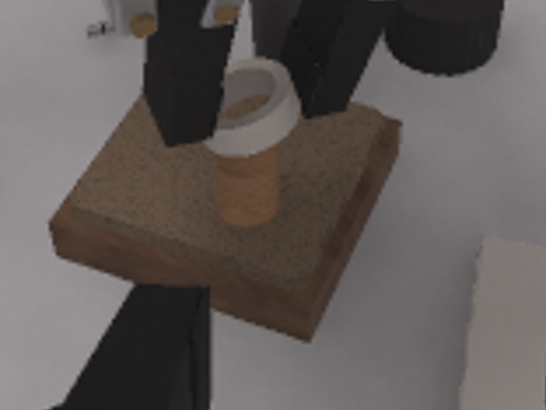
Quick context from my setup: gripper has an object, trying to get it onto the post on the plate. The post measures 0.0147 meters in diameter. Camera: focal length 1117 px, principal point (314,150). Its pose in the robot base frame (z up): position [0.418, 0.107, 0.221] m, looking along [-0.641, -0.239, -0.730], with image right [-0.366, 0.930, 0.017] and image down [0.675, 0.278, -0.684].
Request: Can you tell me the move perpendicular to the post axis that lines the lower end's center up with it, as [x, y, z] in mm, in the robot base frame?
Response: [-2.7, -2.8, 0.0]
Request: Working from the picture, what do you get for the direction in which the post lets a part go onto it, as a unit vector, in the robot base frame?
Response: [0.00, 0.00, -1.00]
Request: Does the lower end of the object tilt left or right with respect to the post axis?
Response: Right
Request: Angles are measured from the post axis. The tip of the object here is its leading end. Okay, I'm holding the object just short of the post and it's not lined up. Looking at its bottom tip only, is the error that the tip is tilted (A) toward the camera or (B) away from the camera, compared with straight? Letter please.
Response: A
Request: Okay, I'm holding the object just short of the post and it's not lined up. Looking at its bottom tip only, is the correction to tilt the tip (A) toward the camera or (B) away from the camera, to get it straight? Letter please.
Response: B
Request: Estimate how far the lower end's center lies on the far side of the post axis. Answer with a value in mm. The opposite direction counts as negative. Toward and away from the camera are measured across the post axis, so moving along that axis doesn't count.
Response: -4
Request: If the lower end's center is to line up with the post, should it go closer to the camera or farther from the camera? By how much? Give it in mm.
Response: Farther, 4 mm
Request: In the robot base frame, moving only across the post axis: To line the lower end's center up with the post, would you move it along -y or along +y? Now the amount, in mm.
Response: -y, 3 mm
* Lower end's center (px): (251,120)
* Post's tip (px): (246,154)
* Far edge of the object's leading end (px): (250,87)
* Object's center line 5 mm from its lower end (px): (243,103)
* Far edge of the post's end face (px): (245,131)
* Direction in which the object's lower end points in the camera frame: [0.27, 0.71, 0.66]
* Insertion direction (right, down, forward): [-0.02, 0.68, 0.73]
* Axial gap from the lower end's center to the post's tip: 15 mm
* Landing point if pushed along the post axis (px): (252,166)
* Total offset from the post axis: 4 mm
